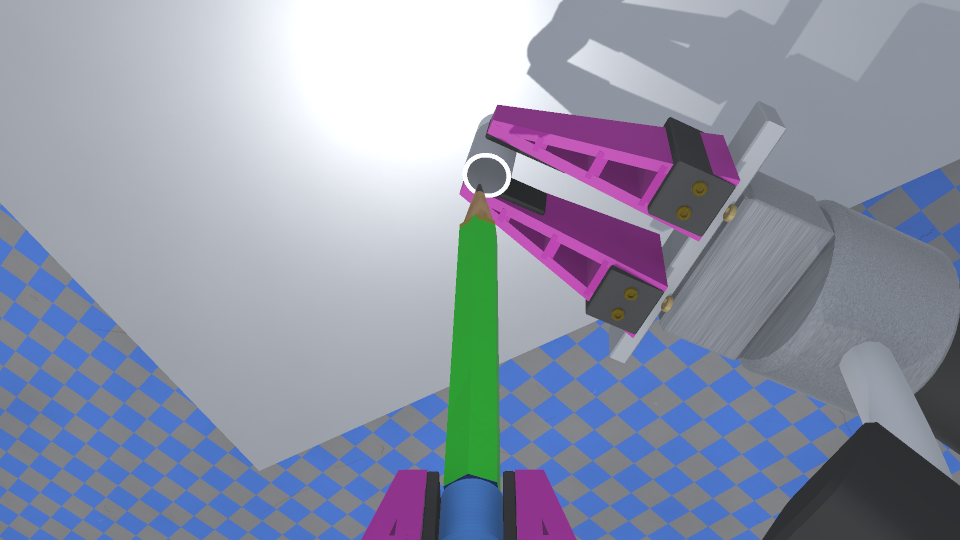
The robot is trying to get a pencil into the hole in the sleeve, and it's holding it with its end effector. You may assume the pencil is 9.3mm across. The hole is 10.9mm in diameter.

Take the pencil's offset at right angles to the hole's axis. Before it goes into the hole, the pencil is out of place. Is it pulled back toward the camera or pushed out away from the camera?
Pulled back
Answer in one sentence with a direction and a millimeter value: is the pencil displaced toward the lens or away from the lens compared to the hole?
It is displaced 4.6 mm toward the lens.
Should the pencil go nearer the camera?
No
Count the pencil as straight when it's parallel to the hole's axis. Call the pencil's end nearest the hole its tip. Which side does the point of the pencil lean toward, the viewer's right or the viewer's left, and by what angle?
The viewer's left, 7.0°
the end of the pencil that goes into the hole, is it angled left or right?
left
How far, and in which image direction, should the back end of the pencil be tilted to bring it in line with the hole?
7.0° to the left
